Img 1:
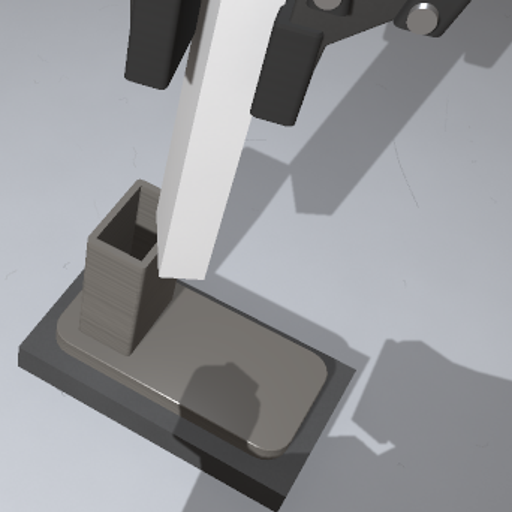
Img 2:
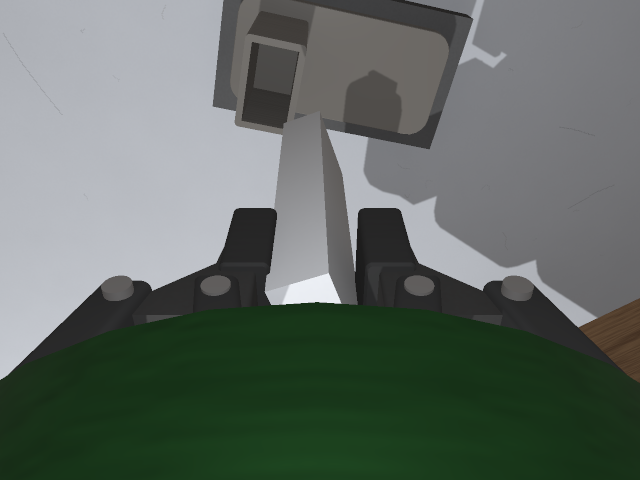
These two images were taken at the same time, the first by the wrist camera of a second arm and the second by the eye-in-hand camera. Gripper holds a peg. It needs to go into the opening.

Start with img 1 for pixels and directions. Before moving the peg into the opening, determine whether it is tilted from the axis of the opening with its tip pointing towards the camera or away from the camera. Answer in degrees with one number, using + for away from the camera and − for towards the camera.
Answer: 0.4

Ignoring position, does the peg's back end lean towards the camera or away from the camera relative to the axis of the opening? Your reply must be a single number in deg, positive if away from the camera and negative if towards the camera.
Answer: -0.4

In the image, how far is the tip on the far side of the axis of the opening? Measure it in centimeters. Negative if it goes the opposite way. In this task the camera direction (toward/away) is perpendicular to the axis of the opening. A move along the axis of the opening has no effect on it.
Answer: -1.69

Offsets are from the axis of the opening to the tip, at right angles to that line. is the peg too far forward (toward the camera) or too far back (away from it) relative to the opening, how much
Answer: too far forward, 16.9 mm

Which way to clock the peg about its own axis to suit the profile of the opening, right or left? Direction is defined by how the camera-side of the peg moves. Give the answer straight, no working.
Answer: left

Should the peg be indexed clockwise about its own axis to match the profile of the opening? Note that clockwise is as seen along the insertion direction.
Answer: yes

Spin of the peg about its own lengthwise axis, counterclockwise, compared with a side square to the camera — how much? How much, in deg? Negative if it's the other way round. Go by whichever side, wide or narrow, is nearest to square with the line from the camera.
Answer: 12.6

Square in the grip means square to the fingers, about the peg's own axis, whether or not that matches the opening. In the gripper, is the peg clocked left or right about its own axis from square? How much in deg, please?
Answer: 19.4° right

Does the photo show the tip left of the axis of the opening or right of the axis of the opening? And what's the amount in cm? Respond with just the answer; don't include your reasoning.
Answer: 1.07 cm right

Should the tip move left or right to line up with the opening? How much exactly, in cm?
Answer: 1.07 cm left
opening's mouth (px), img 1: [141, 221]
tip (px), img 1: [179, 245]
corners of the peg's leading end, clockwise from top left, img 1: [156, 212], [199, 215], [204, 279], [158, 277]
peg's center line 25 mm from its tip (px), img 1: [197, 171]
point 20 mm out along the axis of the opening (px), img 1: [150, 166]
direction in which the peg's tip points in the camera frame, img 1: [-0.07, 0.55, 0.83]
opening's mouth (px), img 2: [269, 87]
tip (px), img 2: [313, 149]
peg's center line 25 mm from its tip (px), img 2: [314, 187]
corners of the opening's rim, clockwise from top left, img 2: [251, 41], [299, 51], [285, 129], [241, 120]
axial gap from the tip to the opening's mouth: 1.21 cm
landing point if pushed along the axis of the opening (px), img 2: [314, 134]
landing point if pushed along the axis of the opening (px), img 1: [172, 276]
